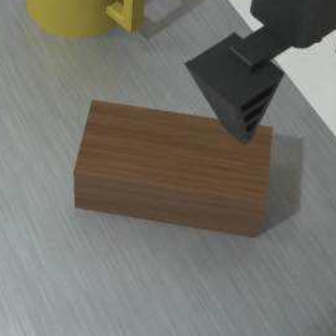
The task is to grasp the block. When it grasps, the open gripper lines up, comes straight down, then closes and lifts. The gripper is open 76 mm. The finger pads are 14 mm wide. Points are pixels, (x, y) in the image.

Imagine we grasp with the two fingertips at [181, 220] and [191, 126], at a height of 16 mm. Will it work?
Yes
